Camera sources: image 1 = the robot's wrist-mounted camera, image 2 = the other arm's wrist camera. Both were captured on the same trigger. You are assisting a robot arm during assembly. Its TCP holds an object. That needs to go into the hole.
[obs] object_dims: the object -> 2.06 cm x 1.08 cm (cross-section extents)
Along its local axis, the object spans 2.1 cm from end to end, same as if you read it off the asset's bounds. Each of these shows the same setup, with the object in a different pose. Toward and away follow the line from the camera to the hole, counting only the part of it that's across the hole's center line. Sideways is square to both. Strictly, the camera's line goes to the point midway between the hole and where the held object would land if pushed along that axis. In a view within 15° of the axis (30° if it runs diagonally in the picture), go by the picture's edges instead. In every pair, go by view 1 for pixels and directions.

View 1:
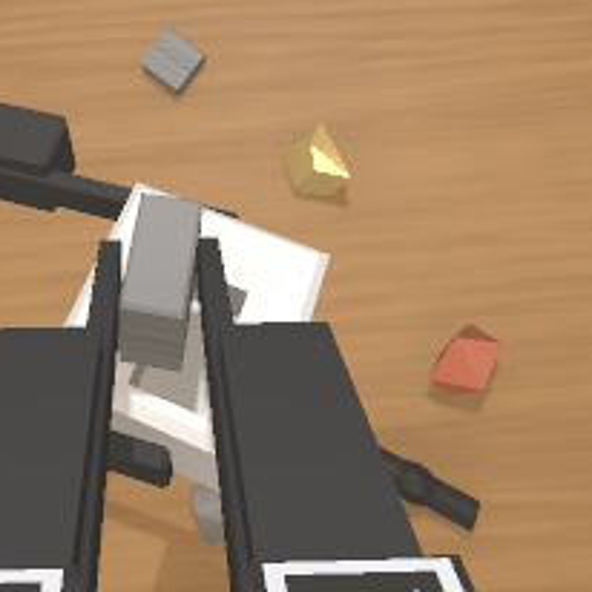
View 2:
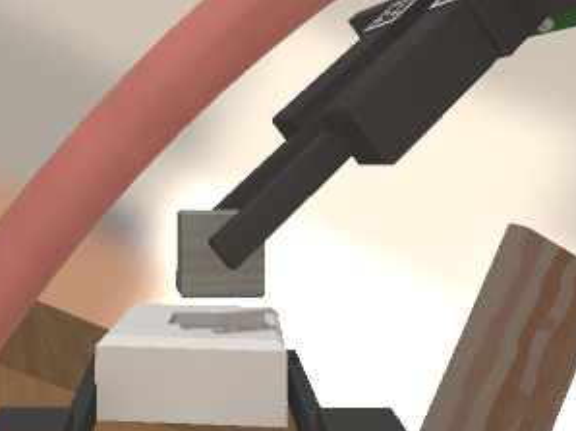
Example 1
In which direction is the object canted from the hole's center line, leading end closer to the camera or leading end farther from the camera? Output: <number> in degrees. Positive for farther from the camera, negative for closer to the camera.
0

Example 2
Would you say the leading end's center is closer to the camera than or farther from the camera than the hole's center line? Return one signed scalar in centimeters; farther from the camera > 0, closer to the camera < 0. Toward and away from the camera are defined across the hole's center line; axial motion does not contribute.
0.12

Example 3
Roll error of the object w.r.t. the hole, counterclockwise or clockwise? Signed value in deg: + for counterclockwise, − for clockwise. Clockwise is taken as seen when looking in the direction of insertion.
13
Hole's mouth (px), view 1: x=190, y=336

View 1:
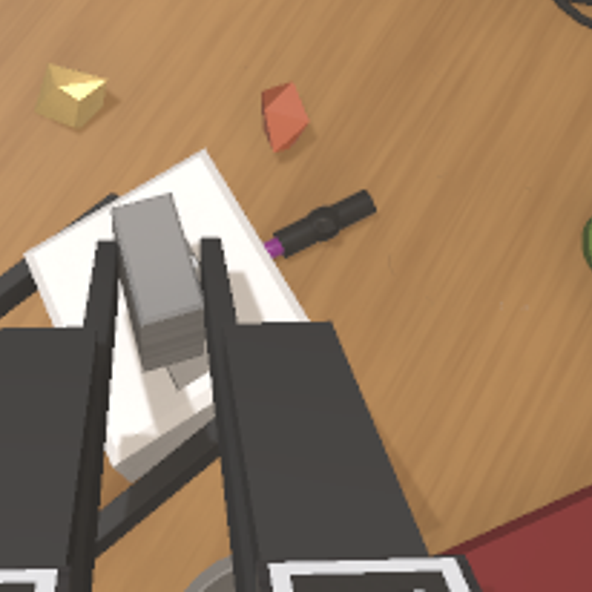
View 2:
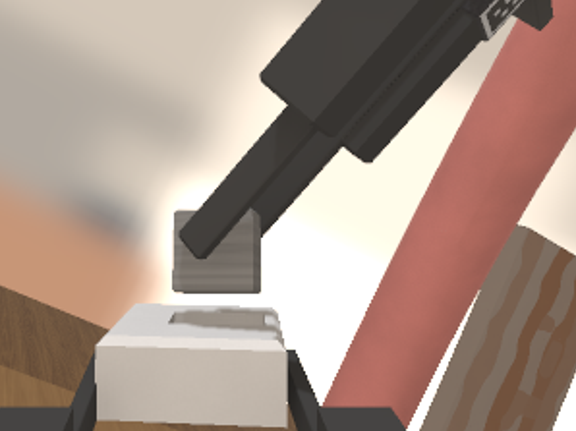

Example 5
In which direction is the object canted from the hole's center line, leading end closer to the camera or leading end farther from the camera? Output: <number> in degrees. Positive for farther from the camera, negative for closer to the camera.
0

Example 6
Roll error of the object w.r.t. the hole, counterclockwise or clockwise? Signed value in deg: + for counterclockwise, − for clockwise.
-11
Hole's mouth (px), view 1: x=180, y=308
